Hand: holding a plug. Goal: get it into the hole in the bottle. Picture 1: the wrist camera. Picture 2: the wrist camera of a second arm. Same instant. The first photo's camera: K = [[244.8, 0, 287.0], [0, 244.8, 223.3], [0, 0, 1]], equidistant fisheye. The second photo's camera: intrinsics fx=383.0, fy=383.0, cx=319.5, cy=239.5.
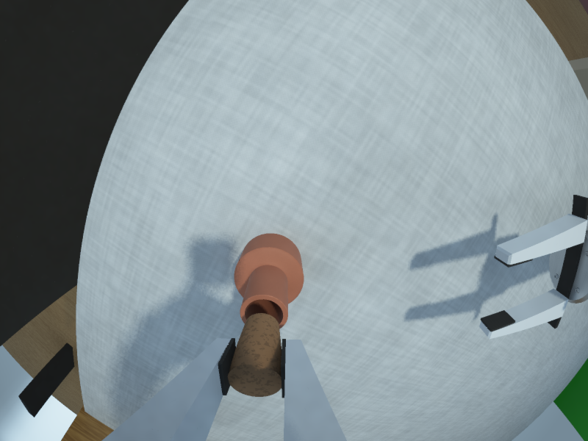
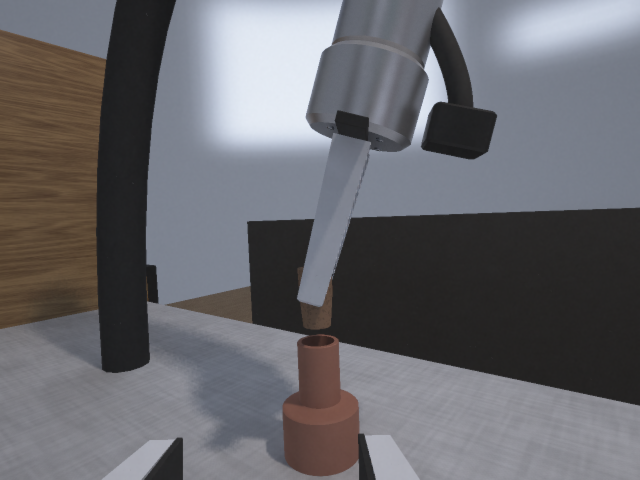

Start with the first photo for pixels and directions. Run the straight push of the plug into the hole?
Yes. It's lined up and straight, so guide it straight in.
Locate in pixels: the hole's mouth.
[263, 315]
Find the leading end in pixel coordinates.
[262, 326]
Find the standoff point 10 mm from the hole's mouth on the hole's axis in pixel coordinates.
[262, 325]
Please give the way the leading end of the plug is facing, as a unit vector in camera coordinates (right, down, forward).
[-0.01, -0.26, 0.97]
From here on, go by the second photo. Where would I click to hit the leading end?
[317, 325]
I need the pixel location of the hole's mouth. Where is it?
[317, 340]
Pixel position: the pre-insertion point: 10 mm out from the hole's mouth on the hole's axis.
[317, 326]
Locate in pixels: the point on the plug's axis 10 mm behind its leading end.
[316, 310]
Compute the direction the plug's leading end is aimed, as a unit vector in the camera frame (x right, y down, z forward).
[0.04, 1.00, 0.06]
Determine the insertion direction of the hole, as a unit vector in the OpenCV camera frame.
[0.04, 1.00, 0.06]
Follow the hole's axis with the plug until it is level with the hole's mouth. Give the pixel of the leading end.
[317, 340]
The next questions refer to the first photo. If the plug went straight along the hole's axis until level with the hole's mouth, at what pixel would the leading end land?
[263, 315]
